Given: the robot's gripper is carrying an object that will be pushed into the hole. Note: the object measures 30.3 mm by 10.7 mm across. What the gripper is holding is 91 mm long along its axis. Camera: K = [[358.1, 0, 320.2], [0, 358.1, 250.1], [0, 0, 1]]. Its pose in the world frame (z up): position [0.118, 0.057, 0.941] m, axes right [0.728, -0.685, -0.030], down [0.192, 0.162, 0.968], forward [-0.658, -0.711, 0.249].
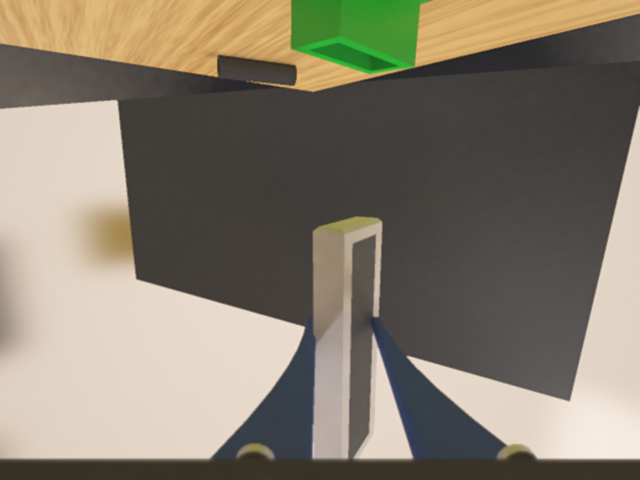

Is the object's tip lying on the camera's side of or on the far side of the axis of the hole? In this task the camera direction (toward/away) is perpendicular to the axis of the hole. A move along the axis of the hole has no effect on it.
Camera's side

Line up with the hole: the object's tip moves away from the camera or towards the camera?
Away

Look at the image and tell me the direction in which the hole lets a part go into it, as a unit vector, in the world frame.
[0.00, 0.00, -1.00]

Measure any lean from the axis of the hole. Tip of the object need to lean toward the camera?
Yes

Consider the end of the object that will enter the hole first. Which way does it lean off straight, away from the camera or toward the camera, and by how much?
Away from the camera, 2°

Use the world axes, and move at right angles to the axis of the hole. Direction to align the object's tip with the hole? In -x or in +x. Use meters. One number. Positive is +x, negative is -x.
-0.0026

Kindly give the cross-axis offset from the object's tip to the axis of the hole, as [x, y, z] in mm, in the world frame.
[-2.6, -2.4, 0.0]

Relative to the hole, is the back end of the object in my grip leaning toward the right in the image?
Yes

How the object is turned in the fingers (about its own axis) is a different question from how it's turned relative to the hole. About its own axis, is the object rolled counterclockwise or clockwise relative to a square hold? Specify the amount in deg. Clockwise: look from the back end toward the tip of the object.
Counterclockwise, 30 deg

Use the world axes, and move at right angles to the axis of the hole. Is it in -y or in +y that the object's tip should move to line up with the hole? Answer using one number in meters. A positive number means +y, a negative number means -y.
-0.0024

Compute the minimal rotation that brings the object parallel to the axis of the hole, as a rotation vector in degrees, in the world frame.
[0, -2, 0]

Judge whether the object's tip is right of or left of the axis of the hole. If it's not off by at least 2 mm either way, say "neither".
neither

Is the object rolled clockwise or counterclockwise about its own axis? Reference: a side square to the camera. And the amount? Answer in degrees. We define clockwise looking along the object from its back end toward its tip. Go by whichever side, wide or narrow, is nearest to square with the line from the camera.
Counterclockwise, 25 deg

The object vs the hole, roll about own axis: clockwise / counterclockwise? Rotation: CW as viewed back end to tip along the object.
Clockwise

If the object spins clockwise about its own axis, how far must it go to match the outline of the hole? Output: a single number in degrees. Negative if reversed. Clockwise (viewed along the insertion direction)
-13

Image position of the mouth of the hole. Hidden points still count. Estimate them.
[357, 58]

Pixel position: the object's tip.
[350, 222]

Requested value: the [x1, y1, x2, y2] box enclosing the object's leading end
[319, 216, 377, 228]

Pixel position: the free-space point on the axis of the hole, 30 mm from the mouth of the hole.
[352, 159]

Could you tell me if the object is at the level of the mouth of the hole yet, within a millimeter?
No

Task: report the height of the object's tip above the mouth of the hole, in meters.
0.0502 m

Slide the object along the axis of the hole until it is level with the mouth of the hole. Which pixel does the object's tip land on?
[359, 55]

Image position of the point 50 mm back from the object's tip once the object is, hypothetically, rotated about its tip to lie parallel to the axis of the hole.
[343, 356]
